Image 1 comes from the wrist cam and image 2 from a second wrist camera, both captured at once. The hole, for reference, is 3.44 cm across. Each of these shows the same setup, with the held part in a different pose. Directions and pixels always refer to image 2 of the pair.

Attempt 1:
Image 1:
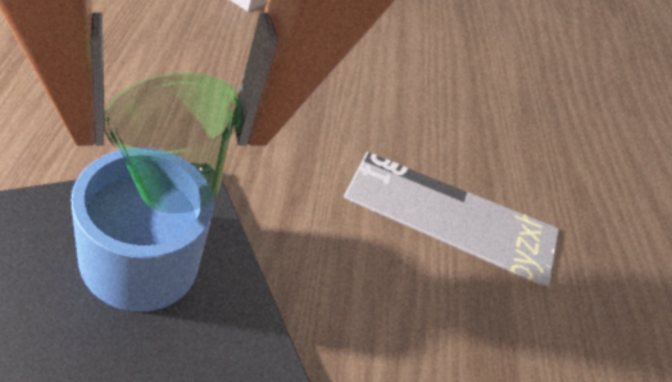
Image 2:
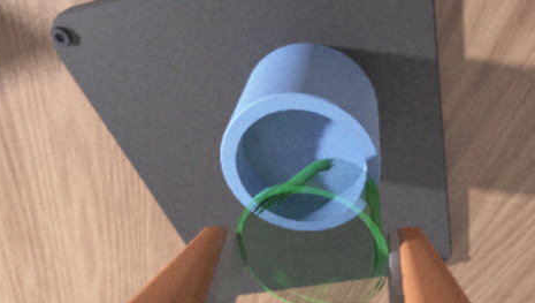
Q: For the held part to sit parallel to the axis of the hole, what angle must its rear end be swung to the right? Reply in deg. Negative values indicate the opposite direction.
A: 11.2

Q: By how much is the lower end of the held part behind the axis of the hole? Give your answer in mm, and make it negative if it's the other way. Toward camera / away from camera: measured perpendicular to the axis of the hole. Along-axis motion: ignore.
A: 0.8

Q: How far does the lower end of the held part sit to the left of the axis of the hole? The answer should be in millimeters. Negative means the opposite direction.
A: -10.1
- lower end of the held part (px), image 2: (337, 199)
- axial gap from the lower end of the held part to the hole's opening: 8.5 mm

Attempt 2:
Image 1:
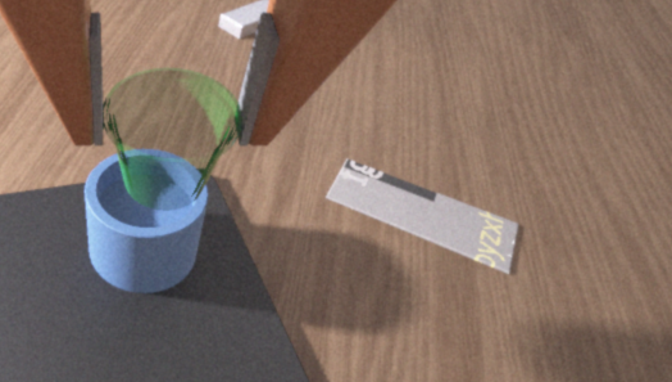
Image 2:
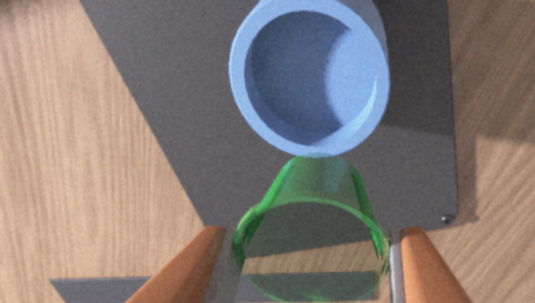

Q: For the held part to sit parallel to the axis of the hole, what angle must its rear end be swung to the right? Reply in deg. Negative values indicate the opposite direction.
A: -1.1

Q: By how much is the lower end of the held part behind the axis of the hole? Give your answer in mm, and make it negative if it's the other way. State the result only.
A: 16.7

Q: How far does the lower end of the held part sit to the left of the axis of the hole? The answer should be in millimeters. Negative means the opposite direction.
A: -7.6
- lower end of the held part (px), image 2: (321, 191)
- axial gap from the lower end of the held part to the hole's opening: 22.3 mm

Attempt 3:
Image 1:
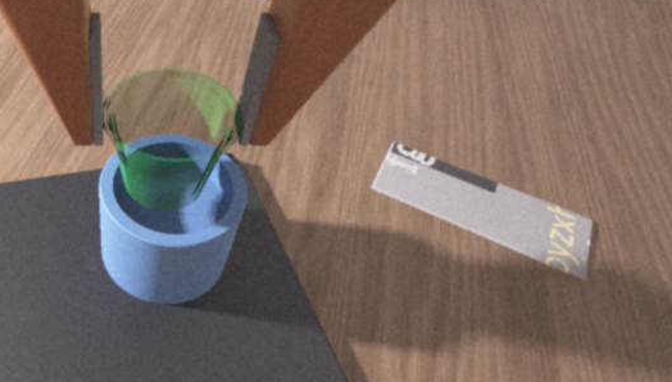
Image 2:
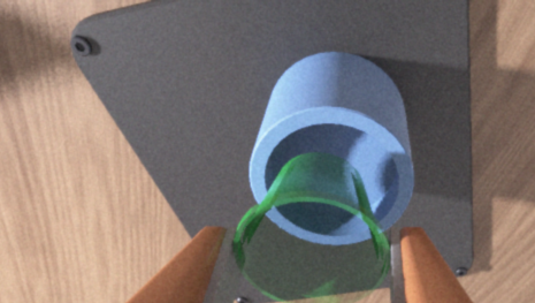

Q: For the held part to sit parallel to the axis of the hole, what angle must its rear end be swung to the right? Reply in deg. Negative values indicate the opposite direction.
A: 0.2

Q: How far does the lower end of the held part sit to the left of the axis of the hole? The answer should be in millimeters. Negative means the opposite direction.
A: 2.7
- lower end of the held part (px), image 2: (321, 191)
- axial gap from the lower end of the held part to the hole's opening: 2.3 mm
